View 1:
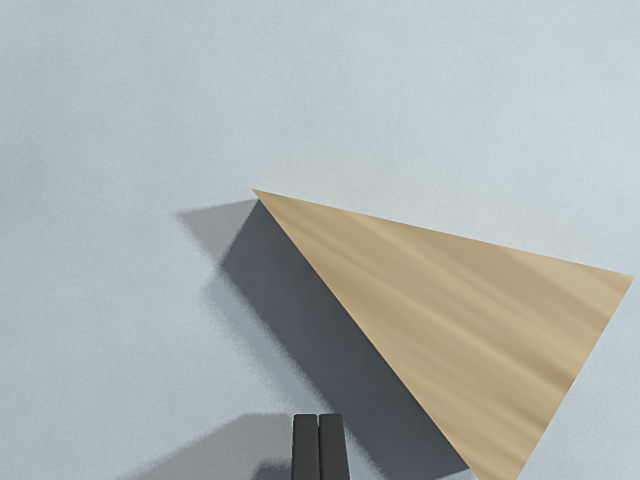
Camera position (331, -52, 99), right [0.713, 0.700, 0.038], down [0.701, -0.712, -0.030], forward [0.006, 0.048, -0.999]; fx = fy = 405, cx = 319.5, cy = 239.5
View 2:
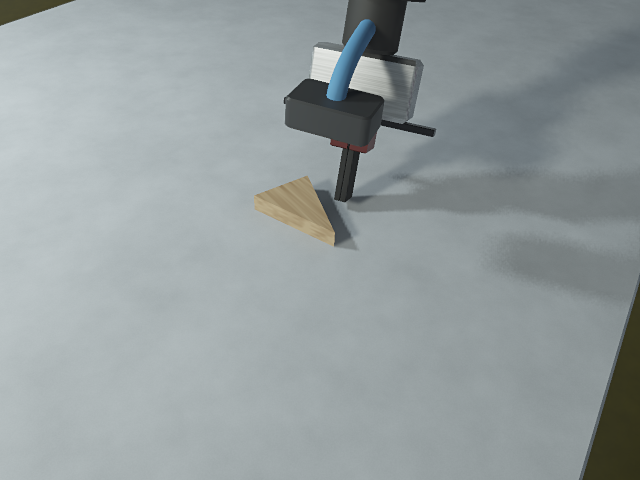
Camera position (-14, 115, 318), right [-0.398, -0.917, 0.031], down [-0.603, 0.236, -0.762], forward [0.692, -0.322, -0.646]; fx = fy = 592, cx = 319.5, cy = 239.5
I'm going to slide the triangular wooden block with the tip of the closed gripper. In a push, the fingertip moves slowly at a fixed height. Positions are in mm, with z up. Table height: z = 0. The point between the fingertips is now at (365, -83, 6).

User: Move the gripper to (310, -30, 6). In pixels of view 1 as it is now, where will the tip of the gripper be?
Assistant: (306, 119)

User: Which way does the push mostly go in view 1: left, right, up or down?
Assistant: up

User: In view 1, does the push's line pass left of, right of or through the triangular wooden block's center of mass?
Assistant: Left of it

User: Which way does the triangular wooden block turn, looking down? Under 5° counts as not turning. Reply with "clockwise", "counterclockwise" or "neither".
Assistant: clockwise
